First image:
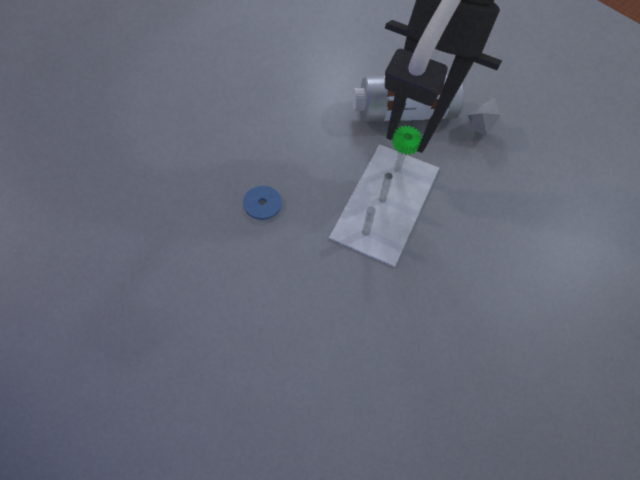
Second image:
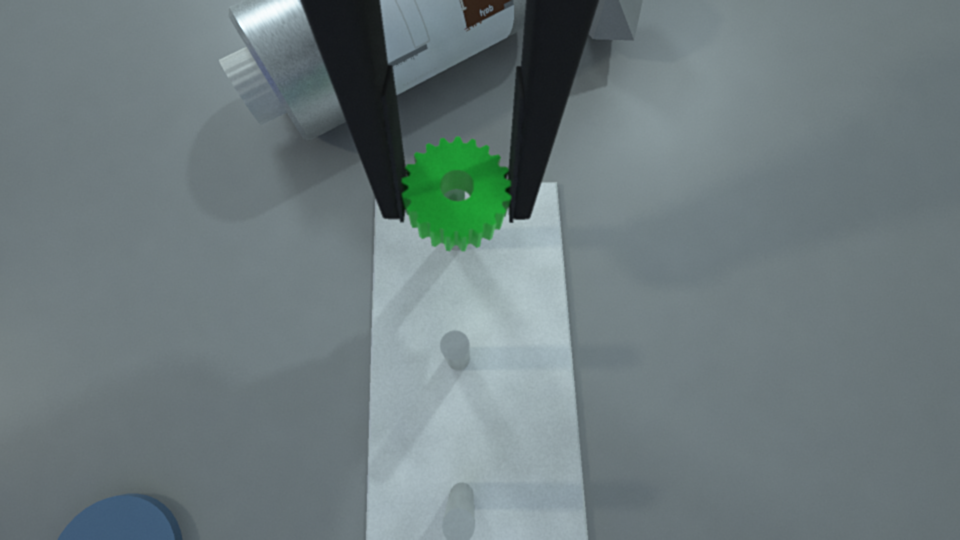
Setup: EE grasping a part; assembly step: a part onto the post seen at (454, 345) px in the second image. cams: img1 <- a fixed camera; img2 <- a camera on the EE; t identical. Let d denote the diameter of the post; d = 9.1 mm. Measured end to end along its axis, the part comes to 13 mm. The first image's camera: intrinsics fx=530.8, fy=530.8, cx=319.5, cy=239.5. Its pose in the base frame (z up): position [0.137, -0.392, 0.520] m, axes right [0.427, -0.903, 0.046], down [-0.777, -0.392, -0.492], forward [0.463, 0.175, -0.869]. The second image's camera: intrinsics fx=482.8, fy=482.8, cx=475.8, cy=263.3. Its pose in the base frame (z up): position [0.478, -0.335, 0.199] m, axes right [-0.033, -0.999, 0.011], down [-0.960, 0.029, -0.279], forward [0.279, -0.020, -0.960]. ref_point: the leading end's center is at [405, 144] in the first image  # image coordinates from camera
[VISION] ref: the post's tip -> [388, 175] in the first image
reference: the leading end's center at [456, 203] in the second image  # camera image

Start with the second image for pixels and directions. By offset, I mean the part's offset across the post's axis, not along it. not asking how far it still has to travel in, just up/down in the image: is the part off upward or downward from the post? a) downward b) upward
b
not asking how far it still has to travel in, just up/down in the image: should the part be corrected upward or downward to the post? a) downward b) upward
a
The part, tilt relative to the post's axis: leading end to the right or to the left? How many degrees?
2 deg left
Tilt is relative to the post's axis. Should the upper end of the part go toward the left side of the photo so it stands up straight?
Yes
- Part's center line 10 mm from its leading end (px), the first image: [407, 138]
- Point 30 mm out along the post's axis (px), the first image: [393, 158]
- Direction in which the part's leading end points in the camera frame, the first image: [-0.08, 0.47, 0.88]
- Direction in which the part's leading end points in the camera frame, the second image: [-0.05, 0.28, 0.96]
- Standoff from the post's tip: 9.4 mm
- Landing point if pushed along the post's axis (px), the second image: [457, 214]
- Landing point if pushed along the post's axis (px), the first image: [403, 149]
